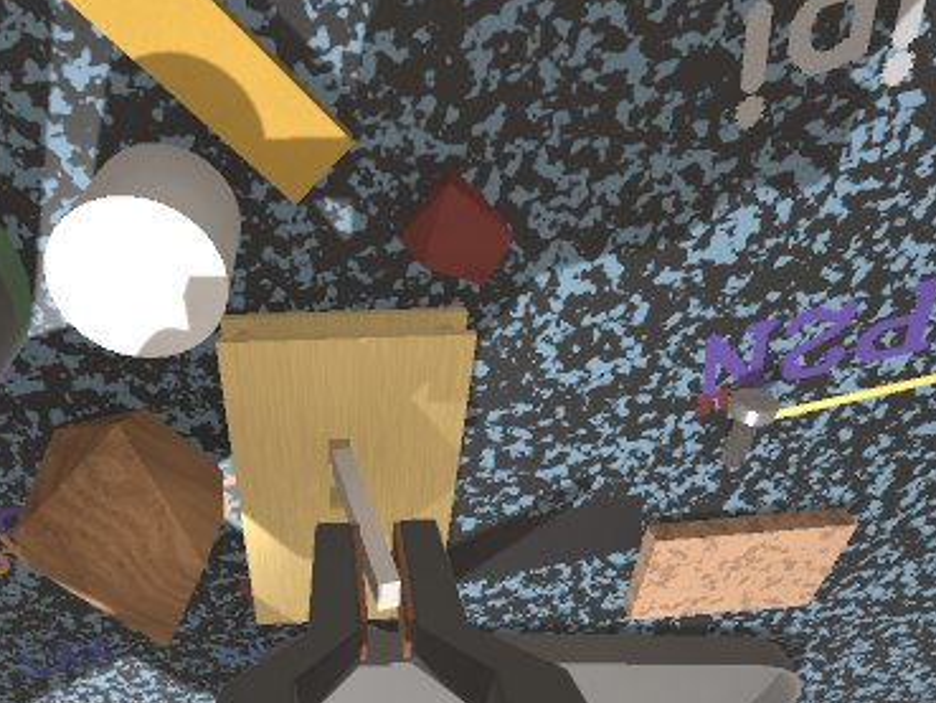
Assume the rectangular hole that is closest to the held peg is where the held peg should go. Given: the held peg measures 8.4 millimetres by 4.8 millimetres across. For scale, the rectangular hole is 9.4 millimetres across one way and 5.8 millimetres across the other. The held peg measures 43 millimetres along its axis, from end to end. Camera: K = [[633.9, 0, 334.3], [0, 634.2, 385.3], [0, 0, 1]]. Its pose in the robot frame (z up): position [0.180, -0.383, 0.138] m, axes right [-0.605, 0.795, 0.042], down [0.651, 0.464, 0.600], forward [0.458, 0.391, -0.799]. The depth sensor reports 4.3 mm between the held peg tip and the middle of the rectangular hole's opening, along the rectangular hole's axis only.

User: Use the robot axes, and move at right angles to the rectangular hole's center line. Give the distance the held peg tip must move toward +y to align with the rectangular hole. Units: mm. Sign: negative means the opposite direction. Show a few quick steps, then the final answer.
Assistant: Move to the right ≈ -0.4 mm, along [-0.65, 0.76, 0.00]
Move further from the camera ≈ 0.6 mm, along [0.76, 0.65, 0.00]
y: -0.4 × 0.76 + 0.6 × 0.65 = 0.1 mm
=> 0.1
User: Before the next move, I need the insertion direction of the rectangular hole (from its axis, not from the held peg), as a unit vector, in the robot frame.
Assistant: [0.00, 0.00, -1.00]
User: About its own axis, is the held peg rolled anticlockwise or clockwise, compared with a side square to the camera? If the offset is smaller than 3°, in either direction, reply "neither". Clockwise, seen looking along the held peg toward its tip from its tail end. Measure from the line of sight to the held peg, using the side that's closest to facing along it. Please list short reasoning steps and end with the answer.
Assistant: Across its tip, its midline runs from (332, 462) to (350, 459)
Square to the camera, that would run from (332, 464) to (350, 458)
So it's rolled about 14° clockwise
=> clockwise
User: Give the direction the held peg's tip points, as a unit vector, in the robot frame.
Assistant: [0.14, -0.12, -0.98]
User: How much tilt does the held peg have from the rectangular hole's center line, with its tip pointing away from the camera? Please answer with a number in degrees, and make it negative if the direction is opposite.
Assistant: 1
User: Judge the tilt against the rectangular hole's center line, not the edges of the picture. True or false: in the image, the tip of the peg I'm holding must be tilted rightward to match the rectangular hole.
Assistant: True
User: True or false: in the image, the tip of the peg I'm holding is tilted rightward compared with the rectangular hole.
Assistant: False
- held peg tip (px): (341, 461)
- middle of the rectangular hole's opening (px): (339, 451)
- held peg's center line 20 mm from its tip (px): (360, 516)
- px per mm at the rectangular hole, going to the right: 3.7
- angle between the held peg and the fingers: 11°
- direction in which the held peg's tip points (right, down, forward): [-0.22, -0.56, 0.80]
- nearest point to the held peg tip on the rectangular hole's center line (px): (340, 462)
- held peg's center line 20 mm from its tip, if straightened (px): (345, 519)
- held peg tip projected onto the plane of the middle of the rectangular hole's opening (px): (340, 450)
